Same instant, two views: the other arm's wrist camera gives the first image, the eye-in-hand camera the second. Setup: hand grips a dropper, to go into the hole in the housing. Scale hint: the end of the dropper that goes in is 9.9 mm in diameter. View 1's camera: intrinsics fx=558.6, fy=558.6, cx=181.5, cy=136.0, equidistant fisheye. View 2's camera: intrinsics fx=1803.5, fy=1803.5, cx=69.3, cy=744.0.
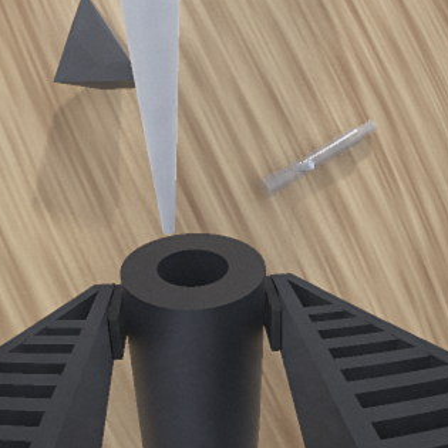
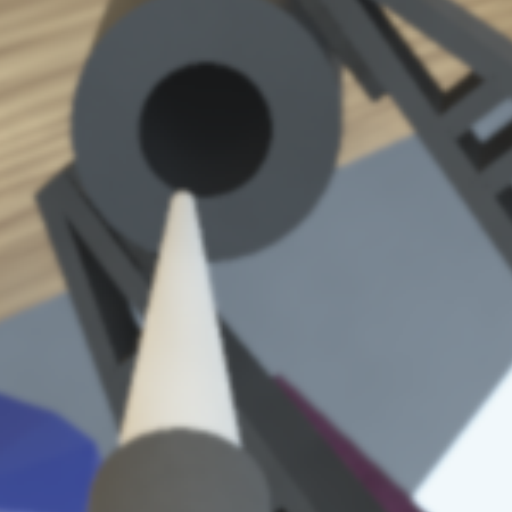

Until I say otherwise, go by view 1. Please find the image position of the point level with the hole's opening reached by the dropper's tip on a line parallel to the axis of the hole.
(171, 274)
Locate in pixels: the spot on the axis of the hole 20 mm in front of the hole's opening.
(187, 161)
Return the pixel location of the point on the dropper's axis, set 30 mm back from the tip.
(154, 55)
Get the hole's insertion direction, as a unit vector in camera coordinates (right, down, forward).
[0.05, 0.95, 0.31]
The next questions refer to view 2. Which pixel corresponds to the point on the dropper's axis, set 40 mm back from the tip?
(179, 436)
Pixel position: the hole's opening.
(205, 131)
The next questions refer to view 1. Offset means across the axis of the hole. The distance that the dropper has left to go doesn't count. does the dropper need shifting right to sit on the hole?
yes
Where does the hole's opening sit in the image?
(192, 267)
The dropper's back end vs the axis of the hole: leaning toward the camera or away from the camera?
Toward
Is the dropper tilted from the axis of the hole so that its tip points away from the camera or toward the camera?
Away
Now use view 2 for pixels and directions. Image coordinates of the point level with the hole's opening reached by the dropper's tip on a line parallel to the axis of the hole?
(188, 171)
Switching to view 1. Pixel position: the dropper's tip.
(169, 230)
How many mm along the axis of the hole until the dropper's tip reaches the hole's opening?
8.6 mm
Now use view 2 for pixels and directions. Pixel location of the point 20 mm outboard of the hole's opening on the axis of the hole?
(191, 204)
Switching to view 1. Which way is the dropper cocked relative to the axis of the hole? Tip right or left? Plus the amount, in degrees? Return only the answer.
Right, 1 degree
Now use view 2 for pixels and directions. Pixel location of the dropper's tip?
(182, 202)
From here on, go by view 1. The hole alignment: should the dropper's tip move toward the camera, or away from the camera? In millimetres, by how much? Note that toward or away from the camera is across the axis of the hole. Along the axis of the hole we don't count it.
Away, 1.9 mm
